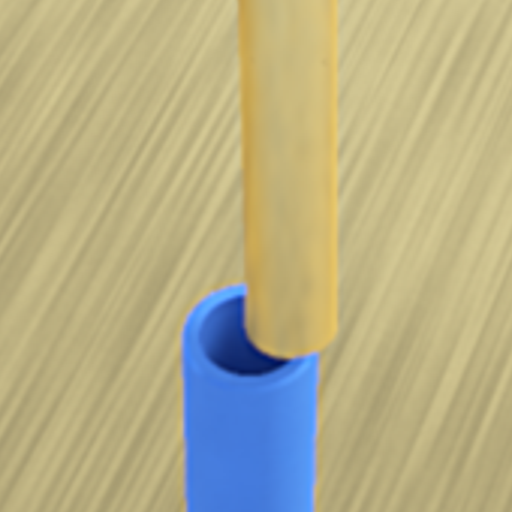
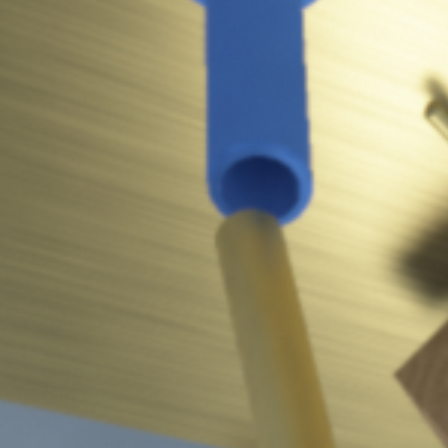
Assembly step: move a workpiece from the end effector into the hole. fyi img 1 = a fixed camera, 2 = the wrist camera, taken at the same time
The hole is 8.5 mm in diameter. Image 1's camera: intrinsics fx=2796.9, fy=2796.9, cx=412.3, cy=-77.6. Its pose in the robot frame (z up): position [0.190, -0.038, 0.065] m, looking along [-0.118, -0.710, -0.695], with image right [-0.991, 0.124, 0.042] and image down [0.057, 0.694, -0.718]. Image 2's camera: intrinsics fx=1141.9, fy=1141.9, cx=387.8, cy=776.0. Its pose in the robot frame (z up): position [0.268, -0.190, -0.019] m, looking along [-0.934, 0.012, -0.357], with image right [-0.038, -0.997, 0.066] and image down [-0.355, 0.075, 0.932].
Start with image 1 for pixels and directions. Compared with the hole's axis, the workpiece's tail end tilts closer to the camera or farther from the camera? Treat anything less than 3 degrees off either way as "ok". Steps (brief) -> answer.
If it were straight, the workpiece would be seen about 38° from end-on
It's seen about 46° from end-on
Its tail end leans 46 - 38 = 8° farther from the camera, so its tip points closer to the camera
Final answer: farther
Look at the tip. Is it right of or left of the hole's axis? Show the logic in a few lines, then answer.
Tip at (291, 325), hole at (250, 335)
Gap along the axis ≈ 3.2 mm
Pushed straight in, it lands at (291, 349)
Its miss has a component of 41.3 px right
Scale that way ≈ 12.17 px/mm
Offset = 41.3 / 12.17 = 3.4 mm
Final answer: right
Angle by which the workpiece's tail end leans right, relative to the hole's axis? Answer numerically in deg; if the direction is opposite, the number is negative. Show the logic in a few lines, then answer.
Tip at (291, 325)
30 mm back along its center line: (287, 33)
If it were straight, that would be at (296, 74)
The difference has a component of 9.0 px left
At about 13.44 px/mm, that's 9.0 / 13.44 = 0.7 mm
Its tail end leans asin(0.7 / 30) = 1° that way, so its tip points right
Final answer: -1
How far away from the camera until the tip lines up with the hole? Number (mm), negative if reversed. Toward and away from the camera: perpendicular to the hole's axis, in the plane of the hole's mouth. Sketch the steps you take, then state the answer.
Image 1: tip at (291, 325), hole at (250, 335)
Image 2: tip at (249, 238), hole at (260, 190)
Let g be the gap along the axis, d the offset away from image 1's camera, and s the offset to the right in image 1
s ≈ 3.4 mm
In image 1 it looks 0.8 mm out along the axis: 0.61 g + 0.79 d - 0.01 s = 0.8
In image 2 it looks -1.4 mm across the axis (right is positive): 1.0 d + 0.02 s = -1.4
Solving: g = 3.3 mm, d = -1.5 mm
Final answer: +1.5
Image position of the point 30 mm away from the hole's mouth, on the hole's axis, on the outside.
(250, 88)
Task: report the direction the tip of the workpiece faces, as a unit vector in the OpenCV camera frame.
[-0.02, 0.81, 0.58]
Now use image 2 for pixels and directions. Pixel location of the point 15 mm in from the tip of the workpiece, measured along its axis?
(274, 346)
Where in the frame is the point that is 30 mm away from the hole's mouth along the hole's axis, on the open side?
(268, 423)
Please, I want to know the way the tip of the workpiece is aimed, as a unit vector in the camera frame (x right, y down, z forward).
[-0.21, -0.91, 0.36]
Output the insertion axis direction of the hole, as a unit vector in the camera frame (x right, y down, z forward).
[-0.07, -0.93, 0.36]
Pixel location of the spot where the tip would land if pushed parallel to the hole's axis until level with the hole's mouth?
(248, 216)
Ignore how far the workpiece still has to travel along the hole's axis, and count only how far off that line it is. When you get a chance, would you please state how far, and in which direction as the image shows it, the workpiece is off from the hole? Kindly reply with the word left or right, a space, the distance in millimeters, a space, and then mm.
left 1.4 mm
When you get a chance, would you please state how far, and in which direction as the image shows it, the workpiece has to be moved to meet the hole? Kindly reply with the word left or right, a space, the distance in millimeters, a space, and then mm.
right 1.4 mm
